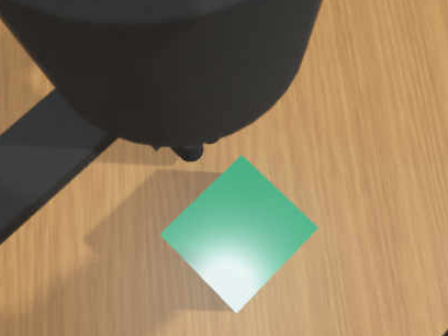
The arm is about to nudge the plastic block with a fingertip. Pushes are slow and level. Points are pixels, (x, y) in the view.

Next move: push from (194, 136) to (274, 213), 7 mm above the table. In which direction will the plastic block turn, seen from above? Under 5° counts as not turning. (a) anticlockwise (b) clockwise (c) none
b
